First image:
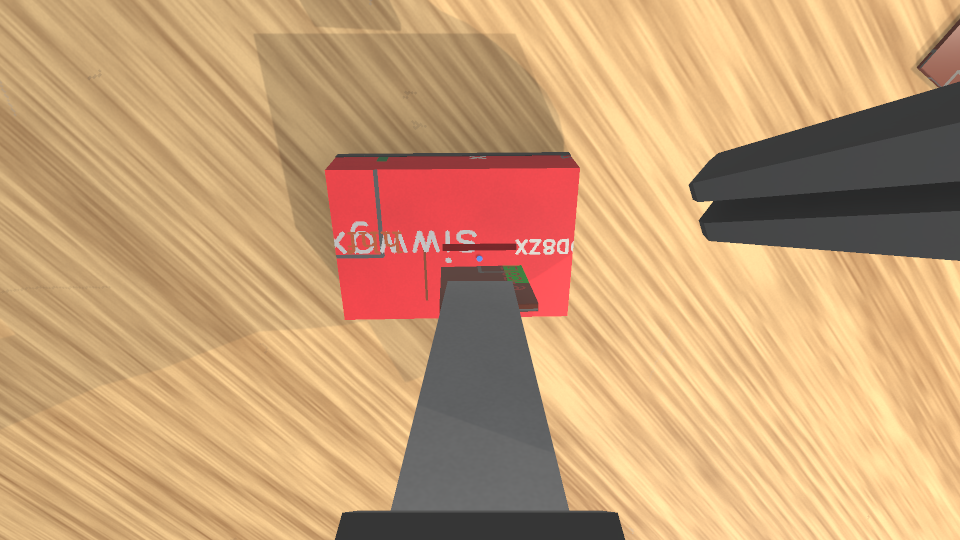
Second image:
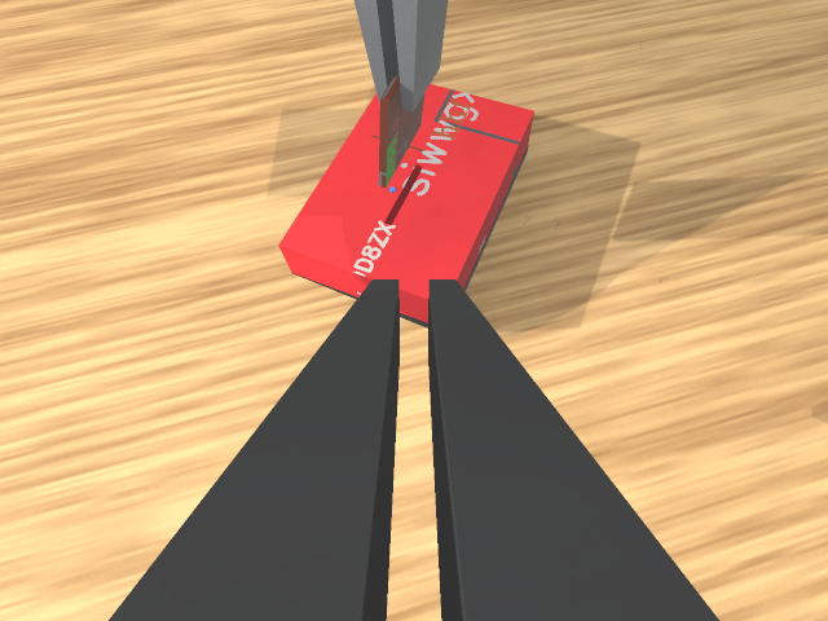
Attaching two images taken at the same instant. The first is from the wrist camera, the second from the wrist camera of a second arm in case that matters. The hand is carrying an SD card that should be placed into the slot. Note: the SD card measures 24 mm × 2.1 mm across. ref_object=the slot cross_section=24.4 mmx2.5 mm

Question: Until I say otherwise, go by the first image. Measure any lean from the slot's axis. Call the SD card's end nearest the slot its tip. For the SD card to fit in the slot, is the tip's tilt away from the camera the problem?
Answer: Yes
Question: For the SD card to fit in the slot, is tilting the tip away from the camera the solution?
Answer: No
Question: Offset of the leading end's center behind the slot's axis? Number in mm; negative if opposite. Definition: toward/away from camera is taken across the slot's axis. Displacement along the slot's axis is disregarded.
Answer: -0.2
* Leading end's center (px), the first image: (481, 269)
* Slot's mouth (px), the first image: (479, 247)
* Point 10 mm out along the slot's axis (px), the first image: (480, 260)
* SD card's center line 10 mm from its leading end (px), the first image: (483, 279)
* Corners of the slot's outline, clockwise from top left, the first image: (442, 244), (516, 243), (516, 250), (442, 251)
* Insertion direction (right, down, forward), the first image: [-0.03, -0.44, 0.90]
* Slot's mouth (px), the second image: (404, 193)
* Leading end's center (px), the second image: (400, 155)
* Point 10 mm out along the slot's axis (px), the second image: (401, 171)
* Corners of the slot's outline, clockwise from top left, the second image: (416, 164), (423, 166), (391, 225), (383, 222)
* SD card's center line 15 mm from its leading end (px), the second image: (403, 116)
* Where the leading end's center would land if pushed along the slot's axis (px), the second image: (404, 194)
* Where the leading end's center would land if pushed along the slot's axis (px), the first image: (479, 246)
